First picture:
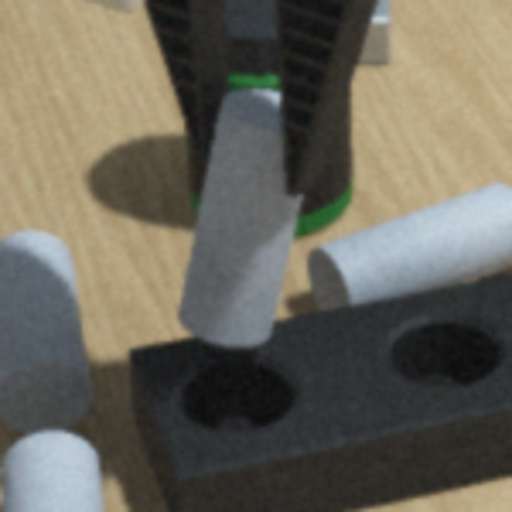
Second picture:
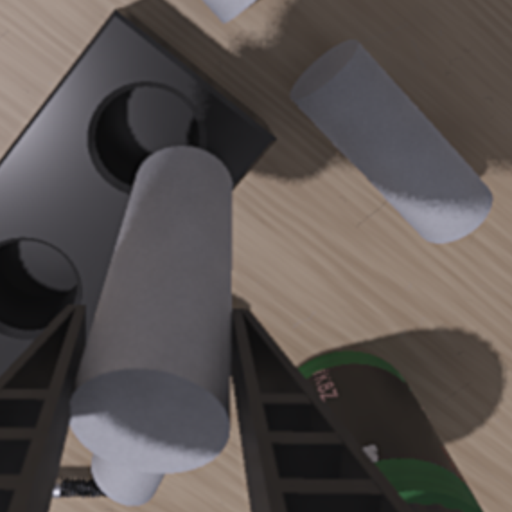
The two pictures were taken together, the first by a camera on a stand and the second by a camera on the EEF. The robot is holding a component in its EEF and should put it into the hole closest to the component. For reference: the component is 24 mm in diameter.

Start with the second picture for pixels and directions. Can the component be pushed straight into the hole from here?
No. Swing the component's tail end 5° right and 15° to the near side, pivoting on its tip. Shift the component 0.0102 m left and 0.0081 m to the near side. Then guide it straight in.
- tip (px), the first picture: (224, 322)
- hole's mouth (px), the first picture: (236, 391)
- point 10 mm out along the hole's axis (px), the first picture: (235, 360)
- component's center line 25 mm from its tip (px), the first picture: (243, 236)
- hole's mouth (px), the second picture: (147, 140)
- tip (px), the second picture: (184, 188)
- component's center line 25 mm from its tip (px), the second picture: (173, 258)
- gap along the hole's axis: 0.0124 m
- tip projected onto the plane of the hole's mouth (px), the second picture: (183, 172)
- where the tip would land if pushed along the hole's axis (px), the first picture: (227, 361)
